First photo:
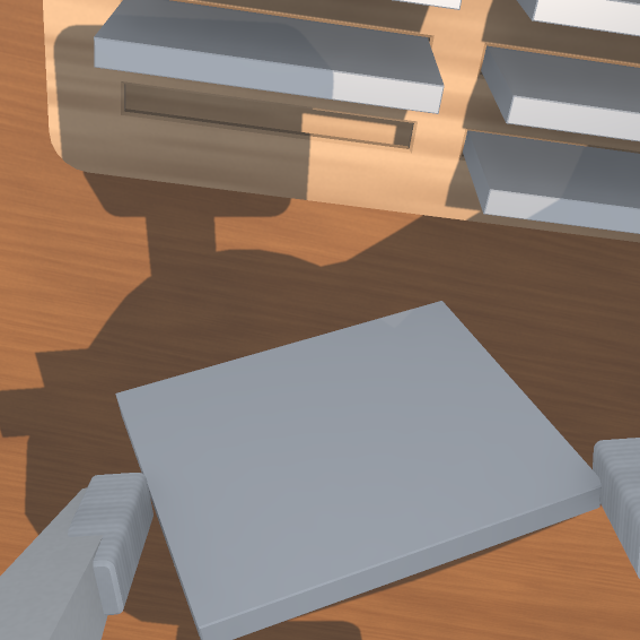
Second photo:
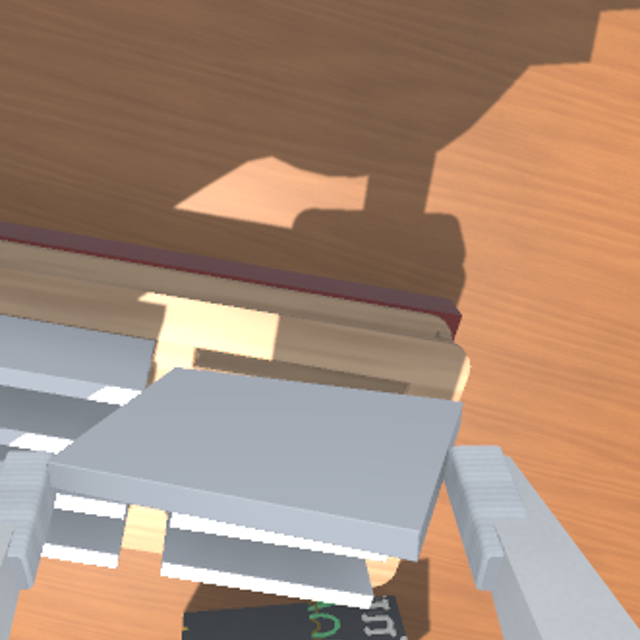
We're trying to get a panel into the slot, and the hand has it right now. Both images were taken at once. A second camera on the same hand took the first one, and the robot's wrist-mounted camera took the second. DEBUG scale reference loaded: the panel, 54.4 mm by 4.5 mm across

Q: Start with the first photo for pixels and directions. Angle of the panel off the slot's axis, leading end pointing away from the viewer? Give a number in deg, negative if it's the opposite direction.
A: -1
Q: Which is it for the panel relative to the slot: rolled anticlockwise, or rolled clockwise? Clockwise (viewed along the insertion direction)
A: anticlockwise
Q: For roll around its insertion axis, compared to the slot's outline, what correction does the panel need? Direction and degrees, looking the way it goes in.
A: Clockwise 12°
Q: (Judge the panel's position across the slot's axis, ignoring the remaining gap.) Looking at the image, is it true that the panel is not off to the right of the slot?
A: No
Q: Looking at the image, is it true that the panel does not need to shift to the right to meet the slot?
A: Yes
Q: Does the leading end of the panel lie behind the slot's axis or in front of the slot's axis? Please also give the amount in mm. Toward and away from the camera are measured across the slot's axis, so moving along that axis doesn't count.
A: behind, 19.8 mm
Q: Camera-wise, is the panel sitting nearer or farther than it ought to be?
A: farther
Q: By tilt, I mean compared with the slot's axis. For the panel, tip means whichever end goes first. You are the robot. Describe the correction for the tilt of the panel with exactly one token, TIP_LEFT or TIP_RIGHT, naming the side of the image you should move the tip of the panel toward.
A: TIP_RIGHT
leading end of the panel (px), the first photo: (286, 355)
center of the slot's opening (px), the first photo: (269, 118)
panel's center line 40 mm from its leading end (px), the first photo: (392, 528)
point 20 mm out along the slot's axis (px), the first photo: (264, 156)
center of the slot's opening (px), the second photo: (300, 375)
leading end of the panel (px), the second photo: (308, 394)
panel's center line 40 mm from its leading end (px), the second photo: (230, 487)
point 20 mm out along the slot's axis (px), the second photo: (307, 412)
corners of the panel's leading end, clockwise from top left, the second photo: (176, 366), (463, 401), (460, 425), (176, 387)
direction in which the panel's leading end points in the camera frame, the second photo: [0.41, -0.36, 0.84]
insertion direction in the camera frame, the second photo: [0.05, -0.47, 0.88]
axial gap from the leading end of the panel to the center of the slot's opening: 51.9 mm
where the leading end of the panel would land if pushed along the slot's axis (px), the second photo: (290, 299)
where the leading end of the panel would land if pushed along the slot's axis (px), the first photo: (295, 219)
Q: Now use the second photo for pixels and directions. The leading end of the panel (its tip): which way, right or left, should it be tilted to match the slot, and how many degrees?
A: Left, 20°
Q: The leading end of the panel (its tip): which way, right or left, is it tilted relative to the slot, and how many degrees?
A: Right, 20°
